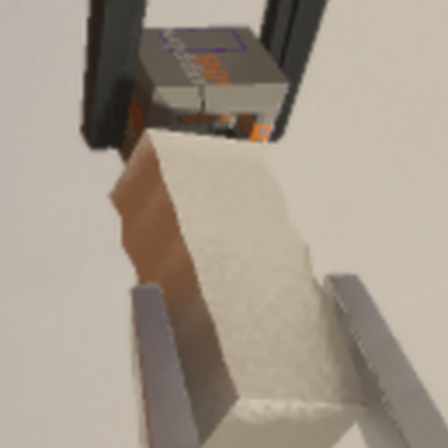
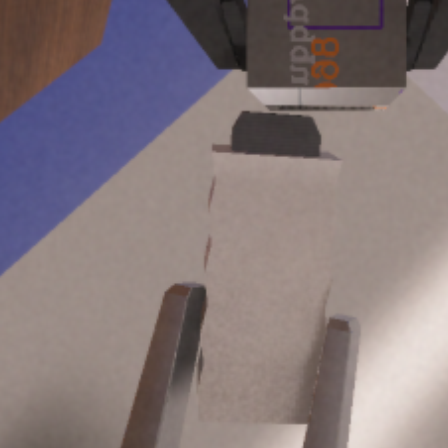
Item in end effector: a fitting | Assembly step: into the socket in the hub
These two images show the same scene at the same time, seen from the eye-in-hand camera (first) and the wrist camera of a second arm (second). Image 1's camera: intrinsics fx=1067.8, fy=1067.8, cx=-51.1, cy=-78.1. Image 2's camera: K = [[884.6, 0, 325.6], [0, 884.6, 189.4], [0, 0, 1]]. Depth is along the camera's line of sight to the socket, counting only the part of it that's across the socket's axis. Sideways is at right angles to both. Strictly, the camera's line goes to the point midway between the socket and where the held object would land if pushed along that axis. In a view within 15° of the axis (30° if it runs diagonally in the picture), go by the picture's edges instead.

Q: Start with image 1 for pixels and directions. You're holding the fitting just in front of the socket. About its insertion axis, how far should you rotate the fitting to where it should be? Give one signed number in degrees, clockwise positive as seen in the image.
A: -7.8°

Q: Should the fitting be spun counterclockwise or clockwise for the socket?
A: Counterclockwise

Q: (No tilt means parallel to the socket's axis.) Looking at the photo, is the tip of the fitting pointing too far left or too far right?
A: It's pointing too far right.

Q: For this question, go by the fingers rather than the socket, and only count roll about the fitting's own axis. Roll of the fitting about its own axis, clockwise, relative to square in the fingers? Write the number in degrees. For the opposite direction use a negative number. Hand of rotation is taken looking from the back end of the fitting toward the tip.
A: 19.6

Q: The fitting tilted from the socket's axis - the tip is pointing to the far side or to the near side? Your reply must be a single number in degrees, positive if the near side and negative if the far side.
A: 1.5

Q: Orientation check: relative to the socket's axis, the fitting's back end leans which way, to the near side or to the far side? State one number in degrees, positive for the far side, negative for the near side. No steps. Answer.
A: 1.5

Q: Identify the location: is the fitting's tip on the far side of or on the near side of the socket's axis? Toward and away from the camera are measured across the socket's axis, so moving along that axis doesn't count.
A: Near side

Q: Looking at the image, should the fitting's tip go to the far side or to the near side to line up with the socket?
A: Far side

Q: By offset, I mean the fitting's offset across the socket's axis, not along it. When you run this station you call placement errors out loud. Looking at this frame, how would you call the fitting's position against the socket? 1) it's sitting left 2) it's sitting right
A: 1

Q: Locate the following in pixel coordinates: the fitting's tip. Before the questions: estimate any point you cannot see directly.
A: (174,141)

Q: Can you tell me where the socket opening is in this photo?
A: (215,136)

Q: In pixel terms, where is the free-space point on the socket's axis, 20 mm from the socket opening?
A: (274,237)

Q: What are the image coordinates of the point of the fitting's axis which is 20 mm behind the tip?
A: (214,253)

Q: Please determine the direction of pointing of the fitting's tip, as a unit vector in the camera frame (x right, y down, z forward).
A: [-0.11, -0.59, 0.80]

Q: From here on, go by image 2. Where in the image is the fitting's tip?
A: (276,114)

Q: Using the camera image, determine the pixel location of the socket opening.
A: (326,107)

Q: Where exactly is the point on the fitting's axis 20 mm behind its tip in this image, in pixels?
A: (267,247)

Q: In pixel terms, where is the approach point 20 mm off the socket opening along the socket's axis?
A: (326,242)

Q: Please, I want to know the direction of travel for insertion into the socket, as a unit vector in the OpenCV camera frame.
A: [0.00, -1.00, -0.03]

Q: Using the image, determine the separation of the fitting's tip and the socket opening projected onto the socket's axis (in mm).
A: 1 mm

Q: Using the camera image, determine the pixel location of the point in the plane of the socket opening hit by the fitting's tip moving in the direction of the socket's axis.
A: (276,107)

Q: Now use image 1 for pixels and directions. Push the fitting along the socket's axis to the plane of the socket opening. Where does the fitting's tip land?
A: (171,136)
